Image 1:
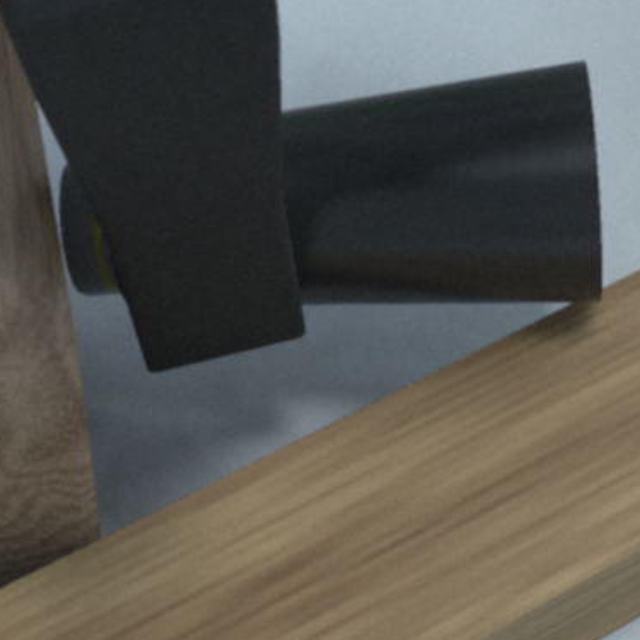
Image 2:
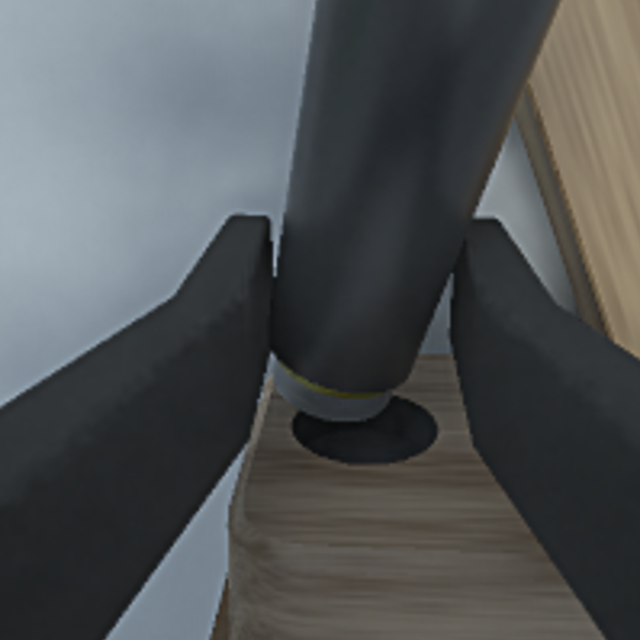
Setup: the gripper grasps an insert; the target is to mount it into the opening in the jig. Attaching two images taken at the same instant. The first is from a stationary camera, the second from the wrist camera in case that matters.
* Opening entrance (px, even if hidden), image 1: (51, 226)
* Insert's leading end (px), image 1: (76, 226)
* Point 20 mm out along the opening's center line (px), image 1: (196, 205)
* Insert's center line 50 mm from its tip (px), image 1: (434, 195)
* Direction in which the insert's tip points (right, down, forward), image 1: [-0.98, 0.07, 0.19]
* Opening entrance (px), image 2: (364, 424)
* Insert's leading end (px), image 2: (329, 382)
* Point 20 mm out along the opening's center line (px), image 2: (365, 299)
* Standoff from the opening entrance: 3.6 mm
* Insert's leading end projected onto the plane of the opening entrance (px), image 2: (329, 403)
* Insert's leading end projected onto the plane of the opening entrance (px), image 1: (51, 230)
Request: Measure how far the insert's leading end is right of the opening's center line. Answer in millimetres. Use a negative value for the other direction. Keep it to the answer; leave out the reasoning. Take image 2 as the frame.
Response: -5.5
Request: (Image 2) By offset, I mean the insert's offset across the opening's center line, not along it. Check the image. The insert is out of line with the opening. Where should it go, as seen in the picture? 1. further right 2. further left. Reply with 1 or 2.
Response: 1
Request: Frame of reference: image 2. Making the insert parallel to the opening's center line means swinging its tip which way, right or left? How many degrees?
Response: Right, 13°
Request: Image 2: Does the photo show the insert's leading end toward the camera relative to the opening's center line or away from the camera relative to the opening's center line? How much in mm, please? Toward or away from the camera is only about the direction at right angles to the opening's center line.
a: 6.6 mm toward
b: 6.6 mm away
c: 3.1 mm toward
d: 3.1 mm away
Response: b
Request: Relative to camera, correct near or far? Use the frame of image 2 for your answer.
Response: Near
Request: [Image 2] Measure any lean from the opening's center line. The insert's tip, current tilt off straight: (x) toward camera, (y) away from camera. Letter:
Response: y
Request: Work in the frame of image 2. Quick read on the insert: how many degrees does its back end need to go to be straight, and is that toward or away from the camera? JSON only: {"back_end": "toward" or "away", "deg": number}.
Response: {"back_end": "away", "deg": 9}
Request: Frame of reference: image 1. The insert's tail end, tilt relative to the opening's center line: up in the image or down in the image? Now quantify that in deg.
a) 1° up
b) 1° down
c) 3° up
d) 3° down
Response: d
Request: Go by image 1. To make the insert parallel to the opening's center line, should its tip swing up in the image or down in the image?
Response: Down
